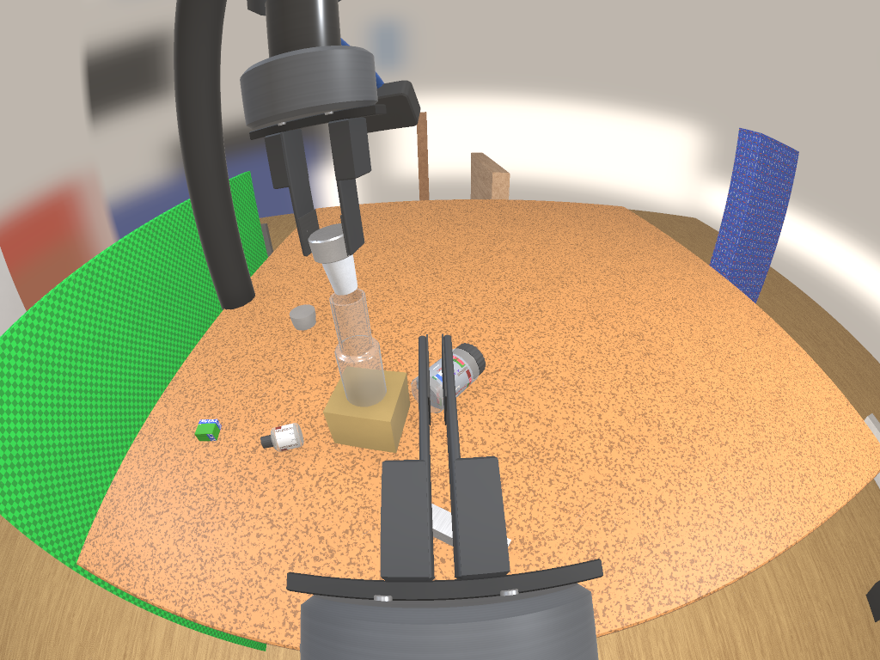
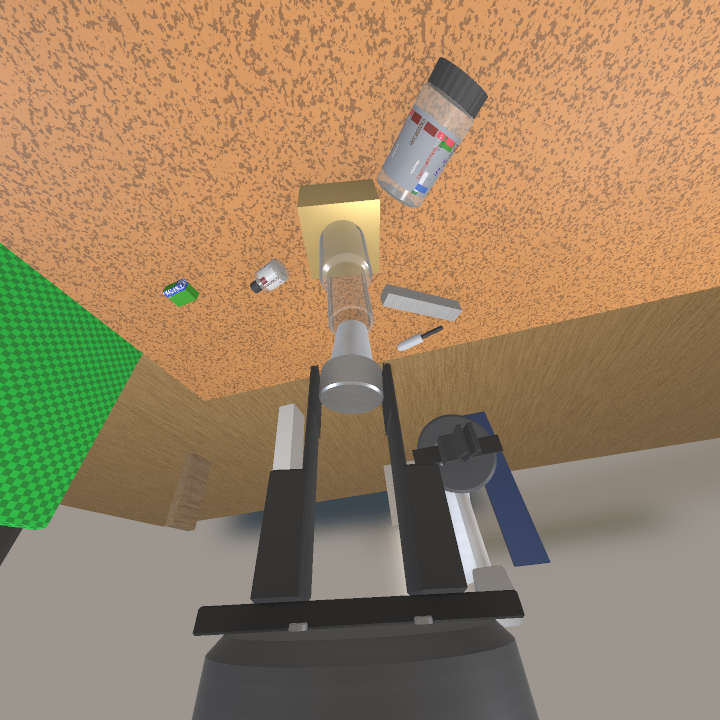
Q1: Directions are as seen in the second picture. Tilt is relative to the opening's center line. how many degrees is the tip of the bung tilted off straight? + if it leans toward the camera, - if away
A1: +3°

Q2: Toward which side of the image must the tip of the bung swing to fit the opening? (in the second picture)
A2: Left

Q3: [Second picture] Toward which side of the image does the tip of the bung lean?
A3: Right

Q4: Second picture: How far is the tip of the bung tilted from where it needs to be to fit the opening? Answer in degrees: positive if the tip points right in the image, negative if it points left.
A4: +5°
